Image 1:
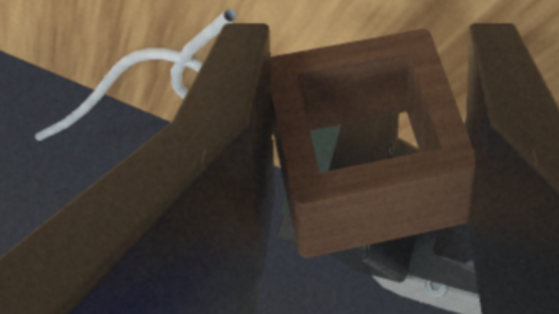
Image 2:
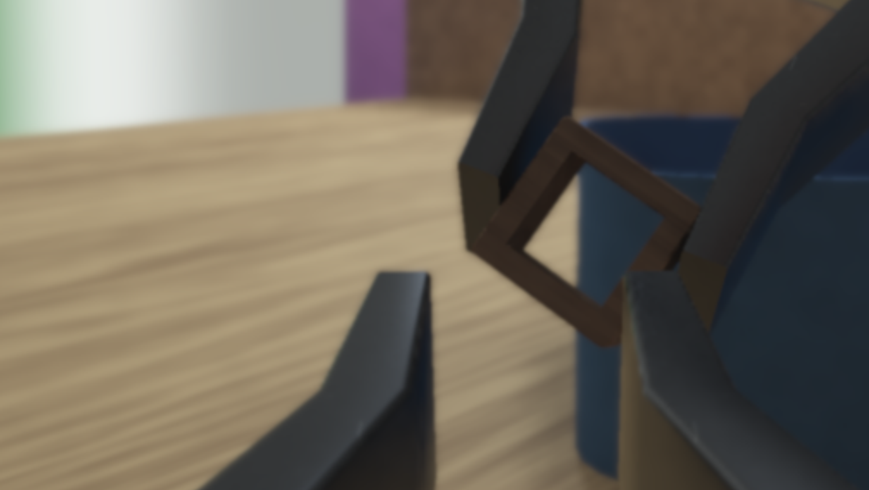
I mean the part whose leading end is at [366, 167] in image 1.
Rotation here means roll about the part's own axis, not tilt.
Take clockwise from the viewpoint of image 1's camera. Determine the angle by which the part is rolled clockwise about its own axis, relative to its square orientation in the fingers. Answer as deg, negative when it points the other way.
-14
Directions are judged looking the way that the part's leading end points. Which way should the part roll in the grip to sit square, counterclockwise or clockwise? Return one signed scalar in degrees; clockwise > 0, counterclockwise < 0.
14
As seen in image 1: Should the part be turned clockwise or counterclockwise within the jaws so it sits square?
clockwise
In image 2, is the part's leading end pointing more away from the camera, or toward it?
toward
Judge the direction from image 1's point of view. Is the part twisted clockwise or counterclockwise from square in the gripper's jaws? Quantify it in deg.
counterclockwise, 14°
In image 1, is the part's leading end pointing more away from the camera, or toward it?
away
